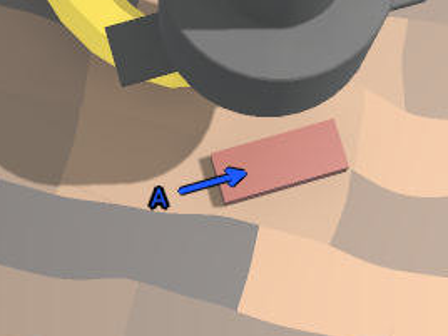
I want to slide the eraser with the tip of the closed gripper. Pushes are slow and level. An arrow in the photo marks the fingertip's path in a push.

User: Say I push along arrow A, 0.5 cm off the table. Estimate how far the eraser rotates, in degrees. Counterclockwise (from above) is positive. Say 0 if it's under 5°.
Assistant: 0

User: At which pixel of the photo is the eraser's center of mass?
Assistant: (278, 162)

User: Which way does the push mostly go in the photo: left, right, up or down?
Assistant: right

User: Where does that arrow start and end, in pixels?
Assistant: From (181, 191) to (242, 173)
